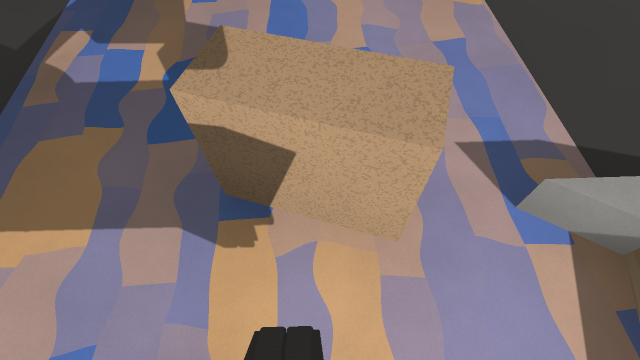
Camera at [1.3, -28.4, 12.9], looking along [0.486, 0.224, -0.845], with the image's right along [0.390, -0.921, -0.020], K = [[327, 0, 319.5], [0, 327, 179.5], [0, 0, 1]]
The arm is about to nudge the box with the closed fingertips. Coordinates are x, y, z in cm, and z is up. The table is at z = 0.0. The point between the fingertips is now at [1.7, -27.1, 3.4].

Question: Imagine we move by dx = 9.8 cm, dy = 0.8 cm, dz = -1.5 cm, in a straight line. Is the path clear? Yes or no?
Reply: No

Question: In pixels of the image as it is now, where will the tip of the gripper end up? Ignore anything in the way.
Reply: [371, 118]

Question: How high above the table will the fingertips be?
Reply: 1.9 cm

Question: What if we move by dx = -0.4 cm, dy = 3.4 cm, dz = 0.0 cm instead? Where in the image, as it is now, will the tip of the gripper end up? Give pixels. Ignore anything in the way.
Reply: [170, 309]

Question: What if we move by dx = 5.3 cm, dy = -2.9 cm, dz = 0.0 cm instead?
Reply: [442, 215]

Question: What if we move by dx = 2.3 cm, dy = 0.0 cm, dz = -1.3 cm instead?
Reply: [322, 278]
